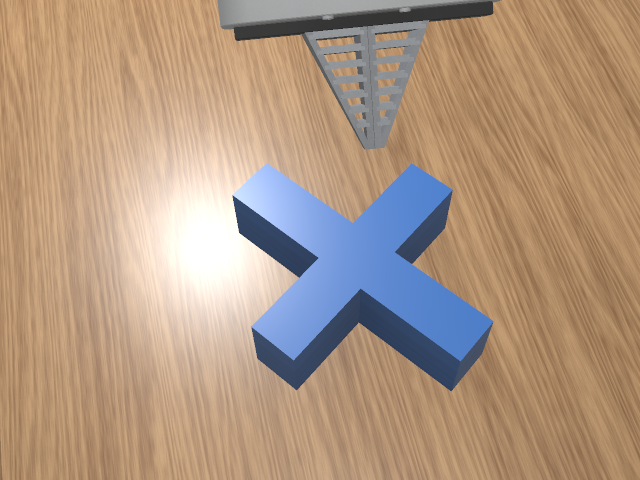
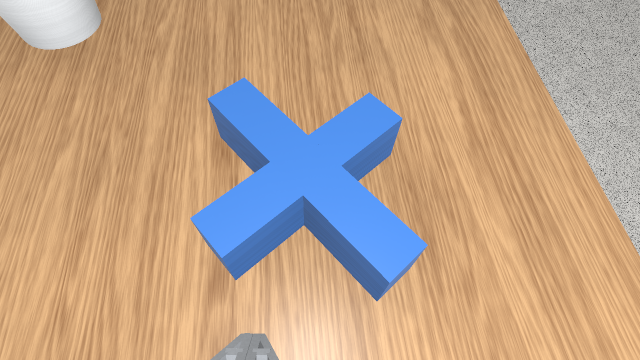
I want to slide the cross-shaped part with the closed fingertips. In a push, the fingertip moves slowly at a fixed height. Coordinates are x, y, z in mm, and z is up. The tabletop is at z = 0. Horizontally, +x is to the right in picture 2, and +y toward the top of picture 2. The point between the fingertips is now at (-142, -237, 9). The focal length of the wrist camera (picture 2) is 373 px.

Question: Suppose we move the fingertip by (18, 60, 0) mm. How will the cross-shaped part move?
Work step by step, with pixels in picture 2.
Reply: The push goes from (253, 342) to (303, 203).
In picture 2, it goes mostly up.
The center of mass is at (305, 181). Projected to the push's height, it's at (306, 187).
The push's line passes through the center of mass.
Pushing up, through the center of mass, slides it with almost no turn.
Answer: It slides along with almost no turn.

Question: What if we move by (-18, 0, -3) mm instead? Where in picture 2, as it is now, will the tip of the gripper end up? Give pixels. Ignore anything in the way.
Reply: (209, 343)
